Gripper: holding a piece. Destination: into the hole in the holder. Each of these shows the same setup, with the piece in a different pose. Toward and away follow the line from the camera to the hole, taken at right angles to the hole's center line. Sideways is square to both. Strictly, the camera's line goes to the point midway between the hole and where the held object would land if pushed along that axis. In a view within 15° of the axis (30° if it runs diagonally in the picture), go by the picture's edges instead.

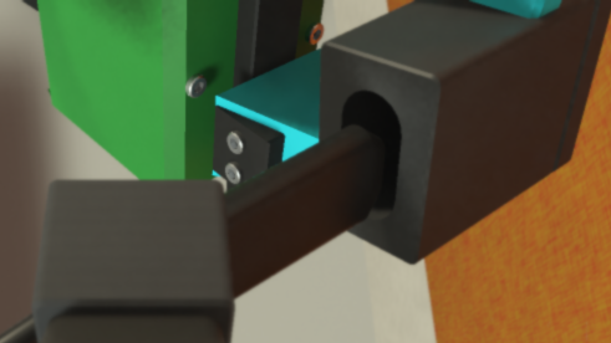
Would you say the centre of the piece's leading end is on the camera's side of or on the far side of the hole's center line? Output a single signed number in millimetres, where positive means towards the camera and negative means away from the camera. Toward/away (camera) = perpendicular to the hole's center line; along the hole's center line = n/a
1.2

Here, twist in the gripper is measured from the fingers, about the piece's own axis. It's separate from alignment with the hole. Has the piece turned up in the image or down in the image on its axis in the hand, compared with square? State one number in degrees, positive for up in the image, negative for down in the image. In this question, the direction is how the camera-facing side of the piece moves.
10

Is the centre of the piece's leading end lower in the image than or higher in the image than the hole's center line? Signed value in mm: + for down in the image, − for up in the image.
1.3

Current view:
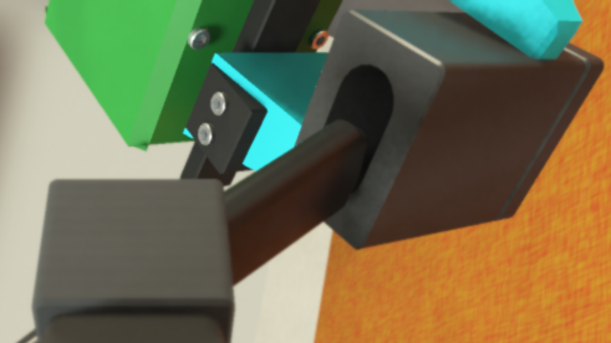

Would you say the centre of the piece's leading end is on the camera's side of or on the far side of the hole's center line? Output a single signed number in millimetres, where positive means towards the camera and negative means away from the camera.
1.8

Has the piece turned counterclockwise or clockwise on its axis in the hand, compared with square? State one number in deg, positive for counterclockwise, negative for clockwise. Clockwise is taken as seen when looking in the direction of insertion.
0

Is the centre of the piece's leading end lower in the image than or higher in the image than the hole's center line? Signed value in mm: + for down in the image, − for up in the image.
3.5

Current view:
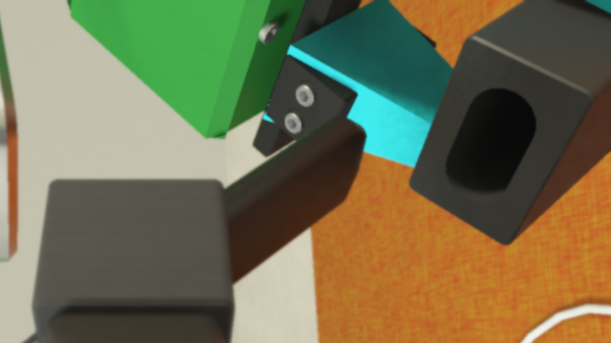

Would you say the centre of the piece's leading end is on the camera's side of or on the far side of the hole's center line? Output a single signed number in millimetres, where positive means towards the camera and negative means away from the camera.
-1.9

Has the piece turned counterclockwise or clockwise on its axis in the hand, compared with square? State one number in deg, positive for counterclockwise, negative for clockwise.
0

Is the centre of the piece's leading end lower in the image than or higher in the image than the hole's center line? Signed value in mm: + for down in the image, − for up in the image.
-12.6

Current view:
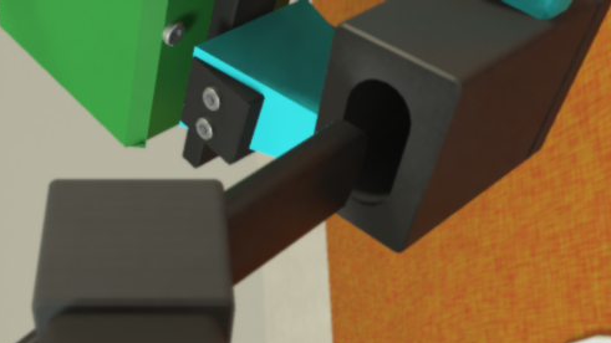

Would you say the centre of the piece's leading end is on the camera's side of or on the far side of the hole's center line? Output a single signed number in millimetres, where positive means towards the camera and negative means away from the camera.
-3.0

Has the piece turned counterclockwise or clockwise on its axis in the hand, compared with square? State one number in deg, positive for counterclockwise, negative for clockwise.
0

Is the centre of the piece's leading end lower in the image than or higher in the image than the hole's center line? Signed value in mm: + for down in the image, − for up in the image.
0.0
